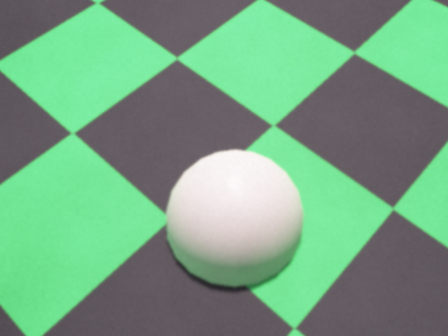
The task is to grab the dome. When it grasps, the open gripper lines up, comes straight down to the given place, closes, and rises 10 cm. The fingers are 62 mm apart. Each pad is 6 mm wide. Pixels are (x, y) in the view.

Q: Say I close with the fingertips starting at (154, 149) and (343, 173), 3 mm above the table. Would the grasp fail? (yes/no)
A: yes
